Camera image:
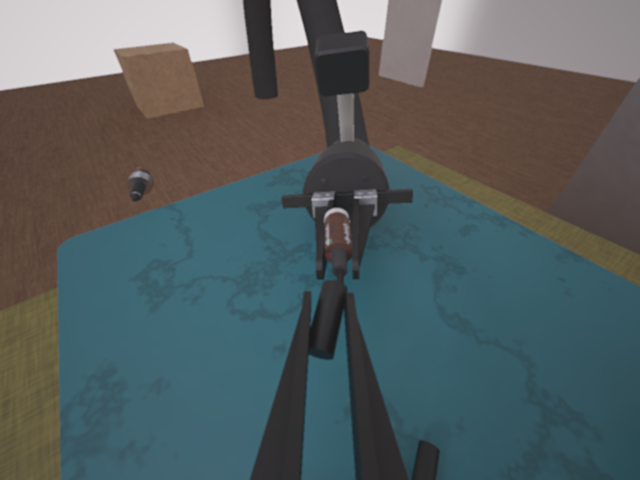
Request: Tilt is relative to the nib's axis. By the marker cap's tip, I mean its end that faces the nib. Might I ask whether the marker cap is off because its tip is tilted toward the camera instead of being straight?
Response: Yes
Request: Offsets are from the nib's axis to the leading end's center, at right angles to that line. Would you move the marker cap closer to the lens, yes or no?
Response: No
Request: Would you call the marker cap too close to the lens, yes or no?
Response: Yes
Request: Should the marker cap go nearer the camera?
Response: No
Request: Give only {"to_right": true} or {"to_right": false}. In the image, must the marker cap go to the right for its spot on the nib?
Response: {"to_right": true}
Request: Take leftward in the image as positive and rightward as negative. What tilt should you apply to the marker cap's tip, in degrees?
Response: 14°
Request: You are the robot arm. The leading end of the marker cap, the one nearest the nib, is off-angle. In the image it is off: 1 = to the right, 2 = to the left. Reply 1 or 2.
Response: 1
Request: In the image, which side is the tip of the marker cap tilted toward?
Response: Right
